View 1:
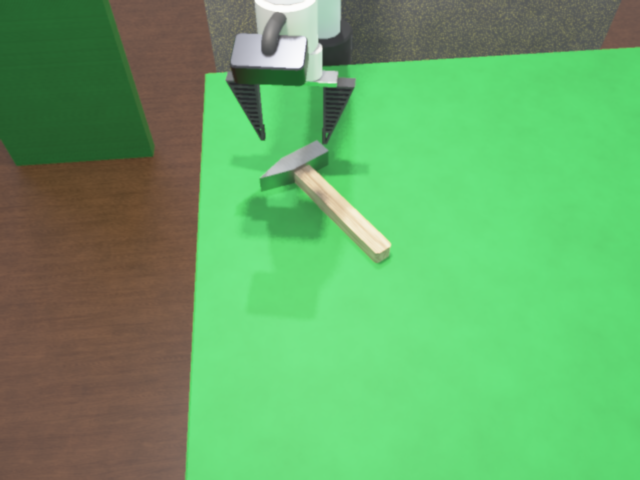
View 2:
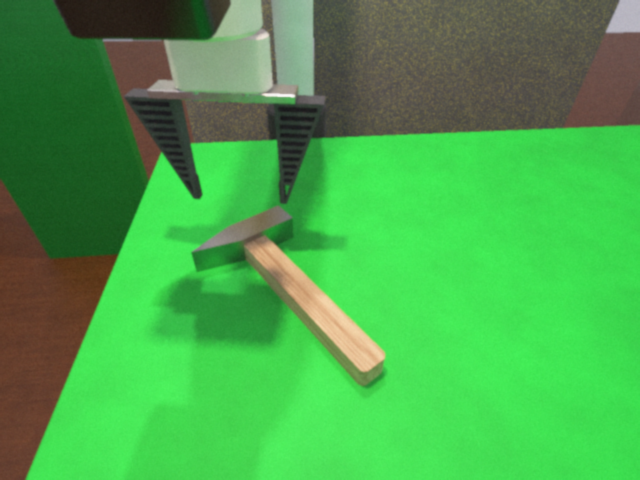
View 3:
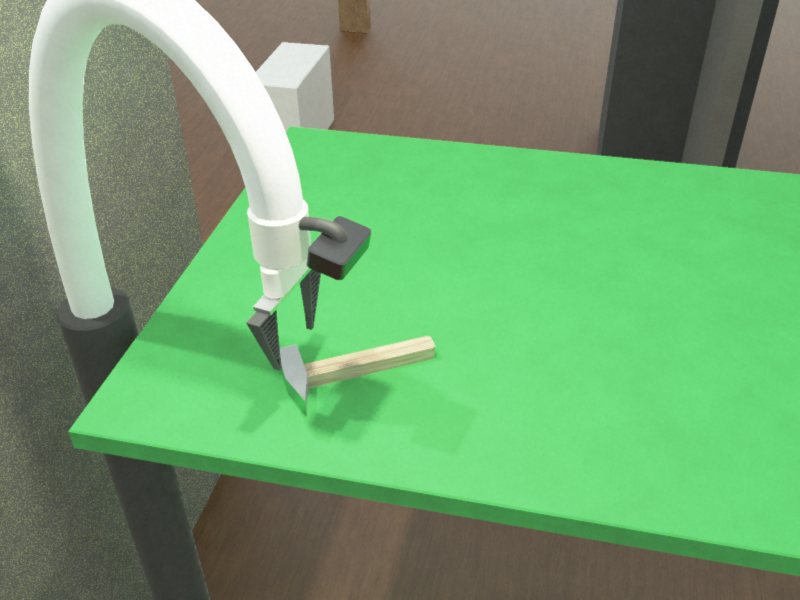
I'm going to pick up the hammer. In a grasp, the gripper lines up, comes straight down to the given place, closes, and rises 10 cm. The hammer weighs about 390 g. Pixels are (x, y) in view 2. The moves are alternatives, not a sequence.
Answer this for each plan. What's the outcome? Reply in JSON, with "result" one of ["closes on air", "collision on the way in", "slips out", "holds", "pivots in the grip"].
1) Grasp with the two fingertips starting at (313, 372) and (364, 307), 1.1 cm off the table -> {"result": "pivots in the grip"}
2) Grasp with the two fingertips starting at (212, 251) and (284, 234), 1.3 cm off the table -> {"result": "collision on the way in"}
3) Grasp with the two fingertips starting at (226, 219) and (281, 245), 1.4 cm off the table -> {"result": "holds"}
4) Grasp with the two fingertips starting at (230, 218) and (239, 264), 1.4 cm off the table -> {"result": "holds"}
